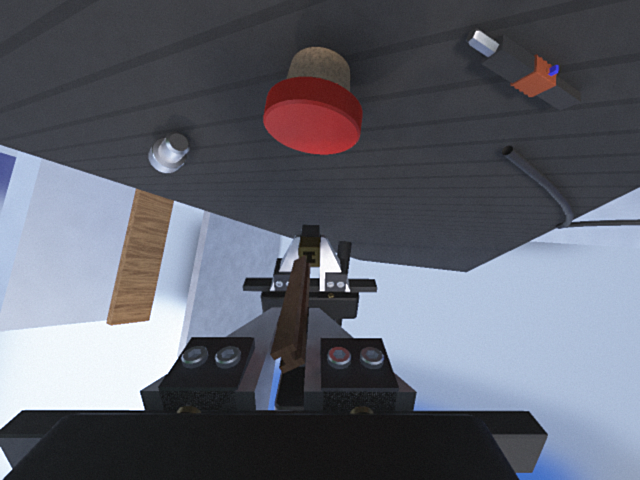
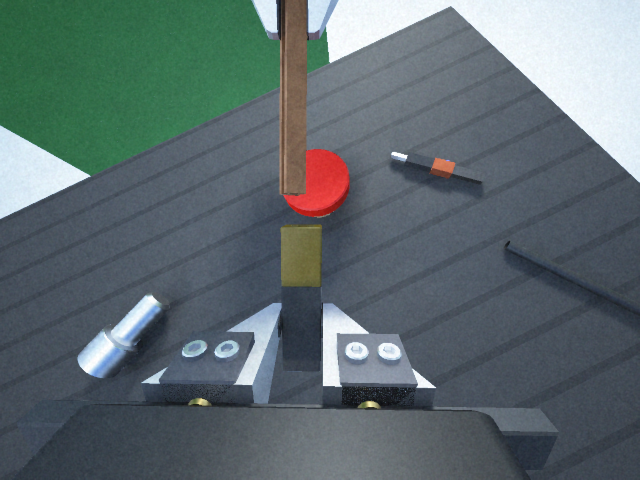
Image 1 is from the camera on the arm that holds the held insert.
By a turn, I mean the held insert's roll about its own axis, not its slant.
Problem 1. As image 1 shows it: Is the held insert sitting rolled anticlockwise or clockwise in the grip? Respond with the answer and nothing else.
Anticlockwise
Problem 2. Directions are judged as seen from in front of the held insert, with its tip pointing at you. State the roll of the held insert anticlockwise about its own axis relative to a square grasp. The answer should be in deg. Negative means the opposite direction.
-28
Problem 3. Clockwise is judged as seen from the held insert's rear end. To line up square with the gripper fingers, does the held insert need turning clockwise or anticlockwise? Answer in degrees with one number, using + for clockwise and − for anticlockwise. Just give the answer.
+28
